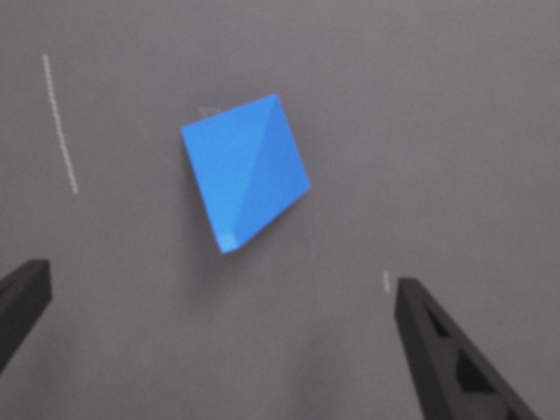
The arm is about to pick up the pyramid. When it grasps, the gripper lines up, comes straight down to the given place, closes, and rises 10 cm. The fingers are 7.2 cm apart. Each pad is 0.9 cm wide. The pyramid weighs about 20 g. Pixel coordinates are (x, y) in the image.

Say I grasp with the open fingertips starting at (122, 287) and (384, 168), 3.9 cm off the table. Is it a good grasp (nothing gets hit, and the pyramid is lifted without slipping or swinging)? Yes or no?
Yes
